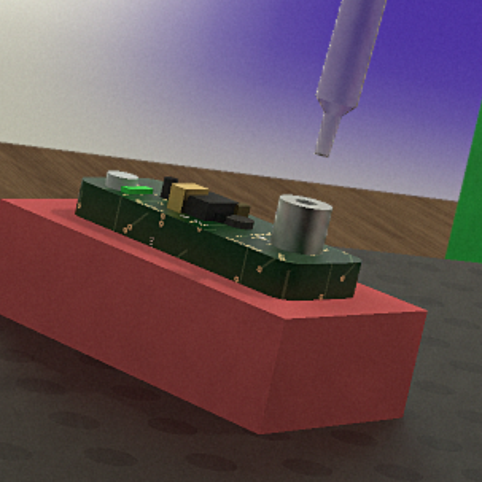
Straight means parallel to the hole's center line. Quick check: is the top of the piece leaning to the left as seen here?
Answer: No.

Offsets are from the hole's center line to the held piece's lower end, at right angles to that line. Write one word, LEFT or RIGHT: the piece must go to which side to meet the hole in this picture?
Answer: LEFT

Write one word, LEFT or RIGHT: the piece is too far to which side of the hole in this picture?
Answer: RIGHT
